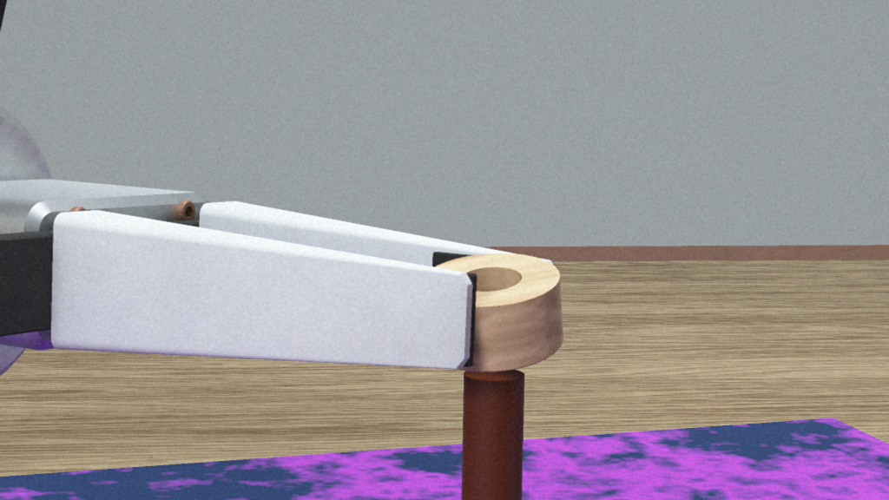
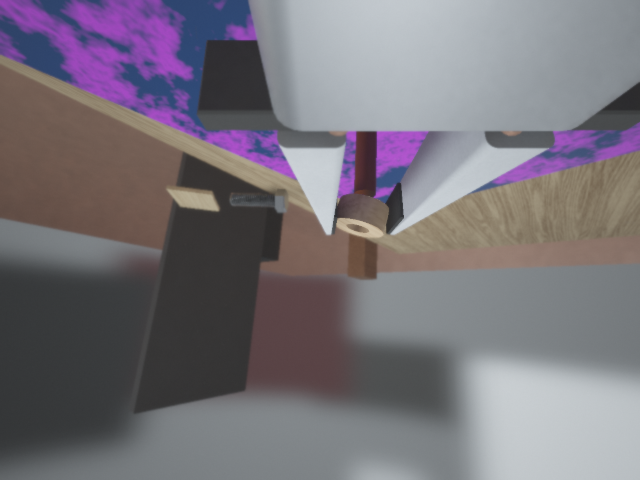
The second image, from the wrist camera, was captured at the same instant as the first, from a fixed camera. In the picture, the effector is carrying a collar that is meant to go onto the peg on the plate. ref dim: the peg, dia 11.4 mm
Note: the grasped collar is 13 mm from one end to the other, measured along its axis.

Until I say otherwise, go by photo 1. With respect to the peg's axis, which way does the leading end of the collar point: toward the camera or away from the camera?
away

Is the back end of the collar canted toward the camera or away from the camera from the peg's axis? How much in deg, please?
toward, 12°
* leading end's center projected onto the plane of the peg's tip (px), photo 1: (493, 374)
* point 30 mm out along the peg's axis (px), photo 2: (363, 251)
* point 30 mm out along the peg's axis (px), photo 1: (497, 214)
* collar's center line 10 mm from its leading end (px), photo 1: (490, 293)
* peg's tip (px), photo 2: (364, 194)
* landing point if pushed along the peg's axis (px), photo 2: (364, 194)
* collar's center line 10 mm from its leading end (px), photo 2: (359, 223)
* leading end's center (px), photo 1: (494, 343)
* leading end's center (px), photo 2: (364, 204)
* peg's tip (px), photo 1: (494, 373)
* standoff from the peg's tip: 5.8 mm

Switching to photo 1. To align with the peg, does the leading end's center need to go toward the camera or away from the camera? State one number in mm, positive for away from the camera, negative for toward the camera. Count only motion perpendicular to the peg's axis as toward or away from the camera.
0.1

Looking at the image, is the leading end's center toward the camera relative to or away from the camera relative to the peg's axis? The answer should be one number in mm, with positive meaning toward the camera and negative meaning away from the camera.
0.1

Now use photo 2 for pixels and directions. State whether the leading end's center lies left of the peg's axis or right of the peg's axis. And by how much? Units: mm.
left, 0.1 mm
